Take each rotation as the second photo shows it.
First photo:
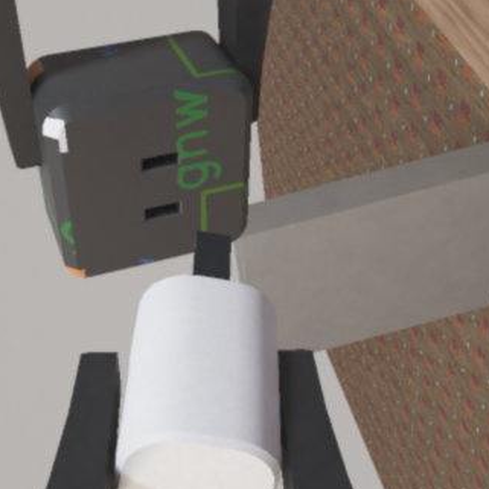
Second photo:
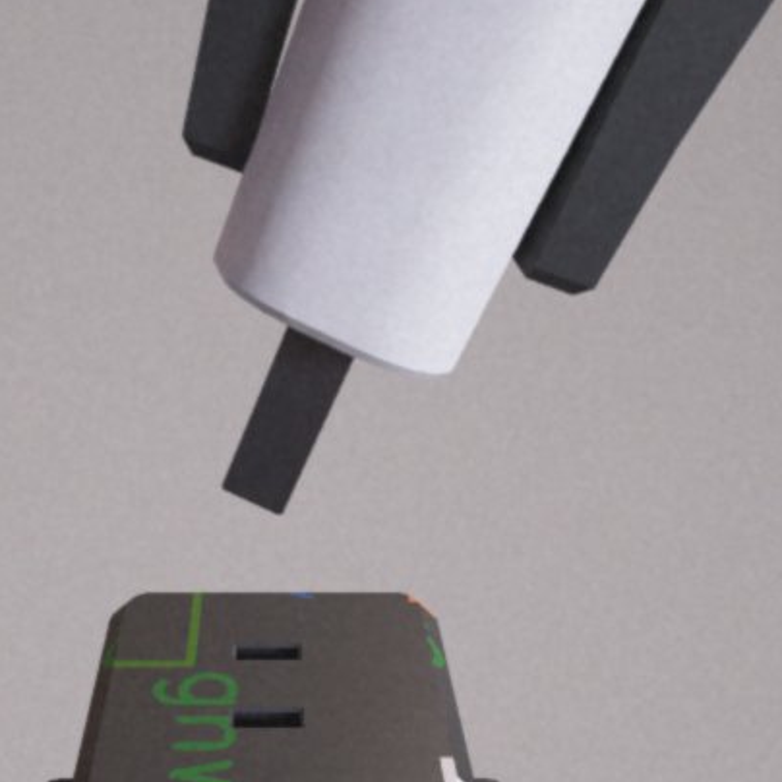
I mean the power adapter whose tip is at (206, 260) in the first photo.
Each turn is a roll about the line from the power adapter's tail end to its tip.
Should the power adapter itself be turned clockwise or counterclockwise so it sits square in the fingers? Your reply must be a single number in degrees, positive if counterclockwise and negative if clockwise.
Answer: +11

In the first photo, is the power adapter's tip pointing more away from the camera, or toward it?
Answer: away

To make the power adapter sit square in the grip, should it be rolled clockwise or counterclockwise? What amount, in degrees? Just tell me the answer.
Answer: counterclockwise, 11°
